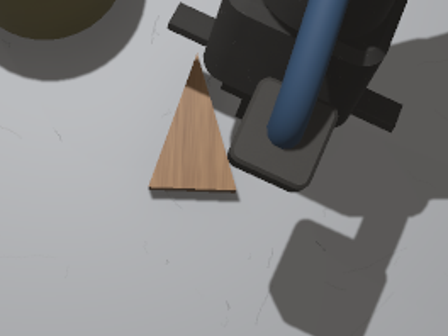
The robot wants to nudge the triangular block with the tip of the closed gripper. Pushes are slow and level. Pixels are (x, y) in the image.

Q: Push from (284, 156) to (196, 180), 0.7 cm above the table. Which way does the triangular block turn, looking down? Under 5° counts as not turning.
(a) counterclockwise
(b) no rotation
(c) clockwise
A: c
